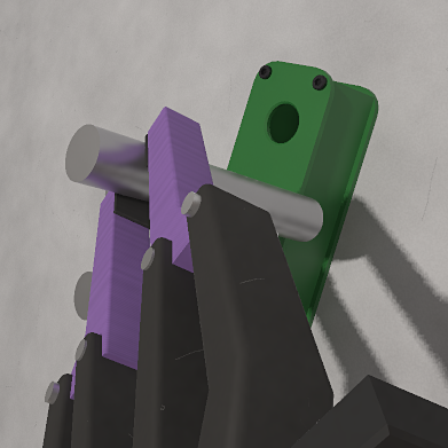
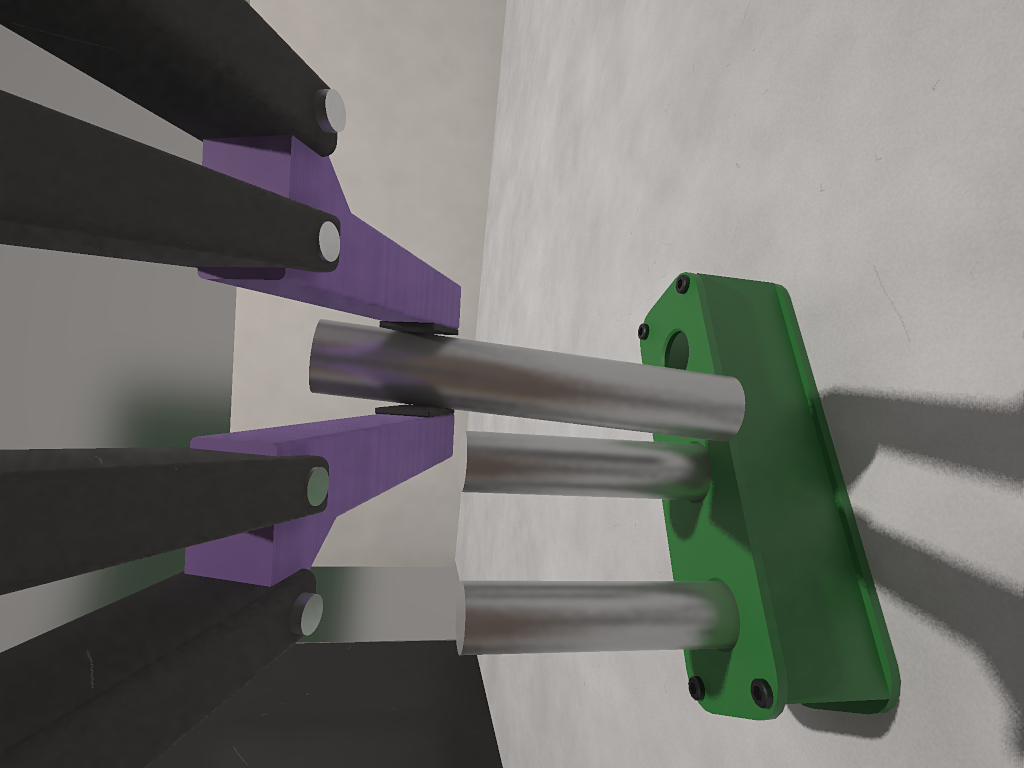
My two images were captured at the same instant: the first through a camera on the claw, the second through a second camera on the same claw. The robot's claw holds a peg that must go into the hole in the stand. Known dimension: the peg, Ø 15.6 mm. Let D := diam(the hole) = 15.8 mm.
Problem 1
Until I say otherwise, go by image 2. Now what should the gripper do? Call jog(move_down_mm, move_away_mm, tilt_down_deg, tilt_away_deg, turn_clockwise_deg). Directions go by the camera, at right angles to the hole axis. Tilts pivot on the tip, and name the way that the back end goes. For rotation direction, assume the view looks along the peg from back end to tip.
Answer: jog(-12.8, 39.3, 3, -2, 0)
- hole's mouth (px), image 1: (281, 123)
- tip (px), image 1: (304, 219)
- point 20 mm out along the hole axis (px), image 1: (245, 111)
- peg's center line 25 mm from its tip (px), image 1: (256, 205)
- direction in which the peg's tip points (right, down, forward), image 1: [0.77, 0.27, 0.58]
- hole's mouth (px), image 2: (674, 356)
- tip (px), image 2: (725, 408)
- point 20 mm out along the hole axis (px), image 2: (613, 350)
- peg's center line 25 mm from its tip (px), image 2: (626, 396)
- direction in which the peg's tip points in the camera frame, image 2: [0.98, 0.13, 0.17]
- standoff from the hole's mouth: 6.2 mm
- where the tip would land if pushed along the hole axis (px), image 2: (749, 410)
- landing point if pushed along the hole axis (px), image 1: (315, 221)
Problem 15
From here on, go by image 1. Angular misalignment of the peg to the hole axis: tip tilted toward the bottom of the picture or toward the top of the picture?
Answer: down
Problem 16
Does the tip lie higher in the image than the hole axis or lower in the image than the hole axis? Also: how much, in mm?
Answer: 31.8 mm lower
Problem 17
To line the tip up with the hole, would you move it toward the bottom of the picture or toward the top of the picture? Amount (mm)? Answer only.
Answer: 31.8 mm up
